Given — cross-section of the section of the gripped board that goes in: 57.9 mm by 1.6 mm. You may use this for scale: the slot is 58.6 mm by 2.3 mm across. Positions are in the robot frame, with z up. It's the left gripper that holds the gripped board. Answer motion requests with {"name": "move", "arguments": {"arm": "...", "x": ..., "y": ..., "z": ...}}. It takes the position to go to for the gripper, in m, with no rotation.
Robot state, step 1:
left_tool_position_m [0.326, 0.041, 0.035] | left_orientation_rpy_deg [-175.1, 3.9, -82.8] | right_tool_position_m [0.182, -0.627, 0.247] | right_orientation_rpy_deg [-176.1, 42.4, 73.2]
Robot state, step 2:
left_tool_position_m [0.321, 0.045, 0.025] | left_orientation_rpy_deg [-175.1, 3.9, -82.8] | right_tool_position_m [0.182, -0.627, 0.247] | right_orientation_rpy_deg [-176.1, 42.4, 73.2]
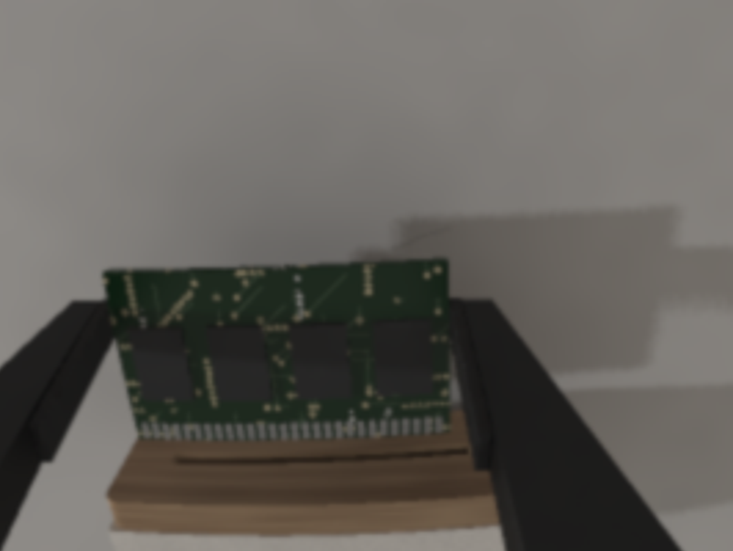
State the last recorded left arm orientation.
[-175.1, 3.9, -82.8]
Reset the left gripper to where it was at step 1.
{"name": "move", "arguments": {"arm": "left", "x": 0.326, "y": 0.041, "z": 0.035}}
